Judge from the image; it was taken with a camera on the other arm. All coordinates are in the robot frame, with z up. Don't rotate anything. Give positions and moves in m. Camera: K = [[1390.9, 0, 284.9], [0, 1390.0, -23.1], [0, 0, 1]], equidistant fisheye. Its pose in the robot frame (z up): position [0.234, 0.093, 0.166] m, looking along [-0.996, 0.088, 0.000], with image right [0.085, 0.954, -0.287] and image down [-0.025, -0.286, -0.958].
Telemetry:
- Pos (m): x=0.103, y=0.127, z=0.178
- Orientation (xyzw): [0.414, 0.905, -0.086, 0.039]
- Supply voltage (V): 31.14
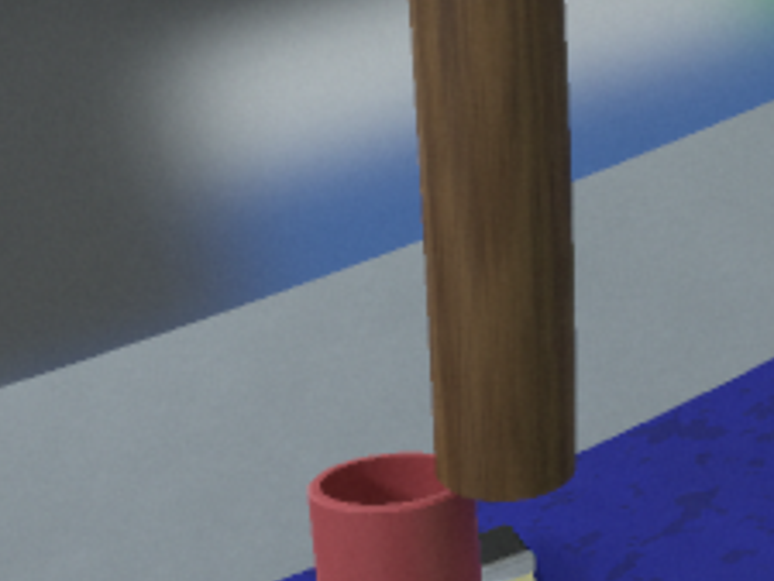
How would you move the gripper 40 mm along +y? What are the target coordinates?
x=0.103, y=0.167, z=0.178

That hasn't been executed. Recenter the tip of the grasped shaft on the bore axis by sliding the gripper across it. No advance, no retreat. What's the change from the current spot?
x=-0.008, y=-0.012, z=0.002
